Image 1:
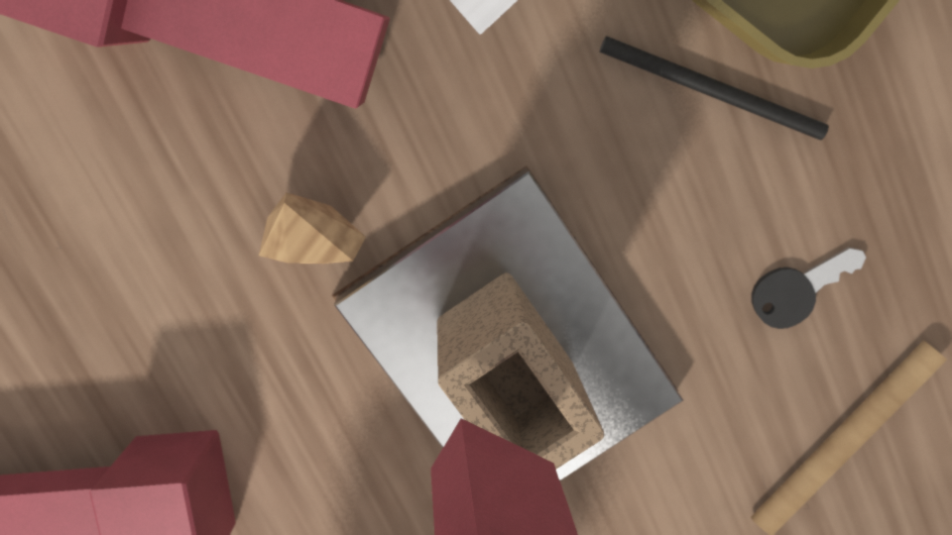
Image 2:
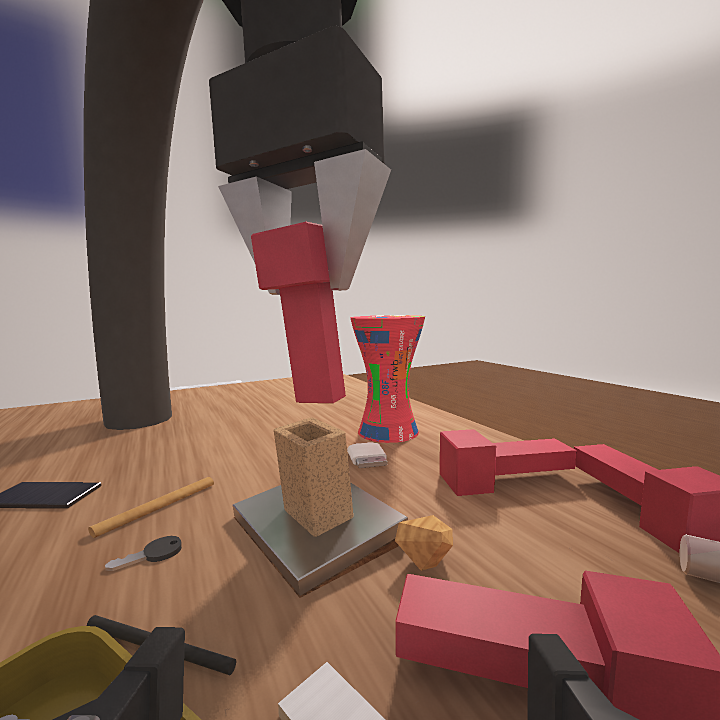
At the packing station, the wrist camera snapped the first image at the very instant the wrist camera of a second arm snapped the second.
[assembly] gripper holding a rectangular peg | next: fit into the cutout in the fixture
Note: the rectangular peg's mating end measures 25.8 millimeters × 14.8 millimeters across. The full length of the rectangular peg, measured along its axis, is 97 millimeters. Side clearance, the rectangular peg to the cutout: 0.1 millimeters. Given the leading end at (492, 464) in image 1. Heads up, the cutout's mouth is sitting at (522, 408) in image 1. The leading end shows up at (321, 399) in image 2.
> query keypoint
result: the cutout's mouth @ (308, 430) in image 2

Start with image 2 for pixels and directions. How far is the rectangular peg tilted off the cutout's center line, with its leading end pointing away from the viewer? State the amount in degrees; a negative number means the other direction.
-2

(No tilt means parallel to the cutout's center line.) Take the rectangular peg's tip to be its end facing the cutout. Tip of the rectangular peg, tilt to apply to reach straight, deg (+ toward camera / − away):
-2°

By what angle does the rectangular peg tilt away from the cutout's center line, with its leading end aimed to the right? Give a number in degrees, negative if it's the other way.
1

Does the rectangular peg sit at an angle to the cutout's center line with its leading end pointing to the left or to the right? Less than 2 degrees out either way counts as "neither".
neither

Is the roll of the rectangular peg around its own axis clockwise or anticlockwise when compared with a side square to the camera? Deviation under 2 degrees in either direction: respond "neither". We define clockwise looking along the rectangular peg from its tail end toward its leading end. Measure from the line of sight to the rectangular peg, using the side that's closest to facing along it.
clockwise

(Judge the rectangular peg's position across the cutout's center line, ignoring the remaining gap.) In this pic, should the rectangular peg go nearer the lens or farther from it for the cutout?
Nearer

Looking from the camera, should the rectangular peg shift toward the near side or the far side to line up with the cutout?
Near side

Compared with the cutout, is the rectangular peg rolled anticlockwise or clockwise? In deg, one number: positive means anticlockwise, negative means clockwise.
26

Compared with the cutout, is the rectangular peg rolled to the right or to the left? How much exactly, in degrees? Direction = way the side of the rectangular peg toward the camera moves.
right, 26 degrees
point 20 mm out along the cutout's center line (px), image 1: (530, 441)
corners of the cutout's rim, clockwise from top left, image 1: (469, 385), (518, 353), (574, 431), (526, 463)
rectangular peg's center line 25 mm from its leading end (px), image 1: (503, 519)
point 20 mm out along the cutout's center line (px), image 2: (304, 397)
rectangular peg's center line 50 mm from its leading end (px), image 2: (309, 315)
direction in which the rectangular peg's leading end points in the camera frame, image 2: [0.11, 0.98, 0.17]
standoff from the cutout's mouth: 15 mm
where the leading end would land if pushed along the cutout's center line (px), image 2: (323, 424)
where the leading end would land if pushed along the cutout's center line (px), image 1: (488, 438)
